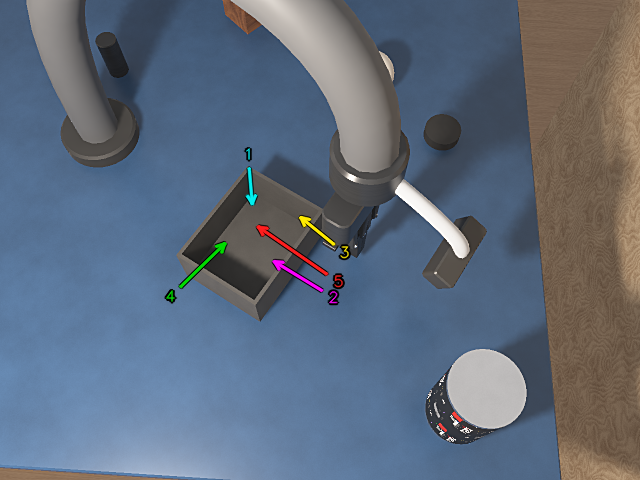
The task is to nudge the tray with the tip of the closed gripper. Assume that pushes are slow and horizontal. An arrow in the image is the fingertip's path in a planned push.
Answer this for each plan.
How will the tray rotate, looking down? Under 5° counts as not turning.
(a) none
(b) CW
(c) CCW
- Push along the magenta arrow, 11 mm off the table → a
